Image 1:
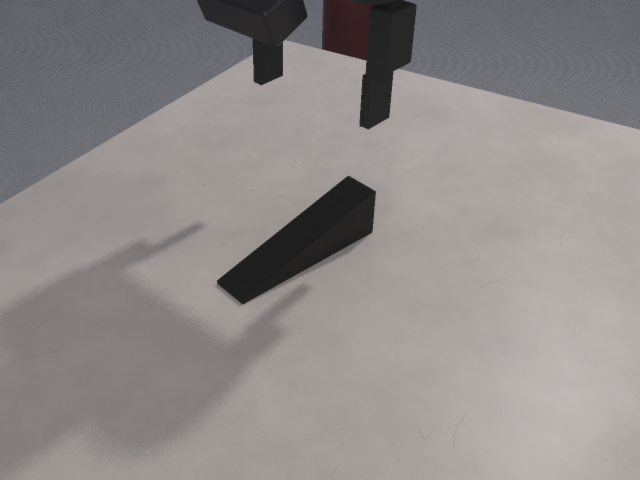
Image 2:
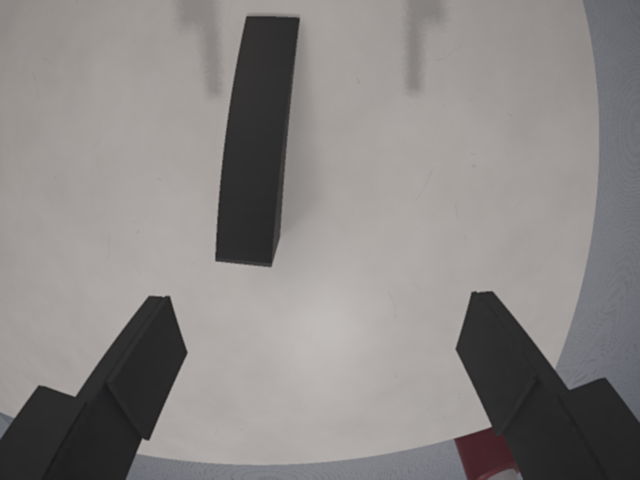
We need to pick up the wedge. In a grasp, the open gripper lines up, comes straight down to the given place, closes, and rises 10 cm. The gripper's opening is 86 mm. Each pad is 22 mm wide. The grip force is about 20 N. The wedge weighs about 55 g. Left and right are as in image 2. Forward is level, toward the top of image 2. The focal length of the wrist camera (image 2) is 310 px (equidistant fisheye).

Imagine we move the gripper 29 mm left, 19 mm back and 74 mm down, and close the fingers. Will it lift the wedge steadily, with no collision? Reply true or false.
false

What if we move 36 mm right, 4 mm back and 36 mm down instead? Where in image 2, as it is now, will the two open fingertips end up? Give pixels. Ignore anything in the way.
(301, 280) and (498, 273)

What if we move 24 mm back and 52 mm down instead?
(230, 298) and (410, 295)
